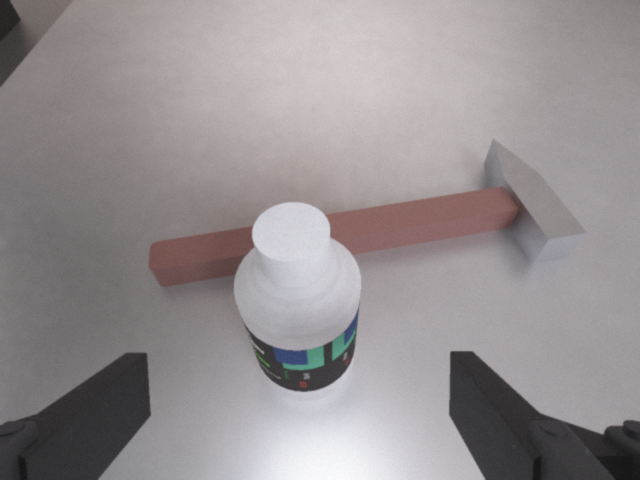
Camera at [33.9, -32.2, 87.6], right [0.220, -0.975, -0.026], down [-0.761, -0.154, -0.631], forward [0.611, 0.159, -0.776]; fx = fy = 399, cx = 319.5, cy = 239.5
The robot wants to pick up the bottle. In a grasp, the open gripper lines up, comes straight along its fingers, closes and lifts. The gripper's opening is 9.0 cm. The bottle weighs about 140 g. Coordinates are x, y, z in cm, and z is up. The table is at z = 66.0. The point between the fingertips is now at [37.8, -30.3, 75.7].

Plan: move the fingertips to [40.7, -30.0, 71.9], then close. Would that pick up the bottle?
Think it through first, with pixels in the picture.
Open fingertips: [206, 347] and [421, 346]
Their height above the table: 5.9 cm
Way in: clear.
The fingers overlap it by 1.4 cm from their tips.
They meet a corner or a slope.
That's too steep for friction to hold.
Answer: No.

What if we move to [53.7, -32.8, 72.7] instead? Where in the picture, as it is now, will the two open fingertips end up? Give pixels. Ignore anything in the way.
[334, 147] and [487, 145]
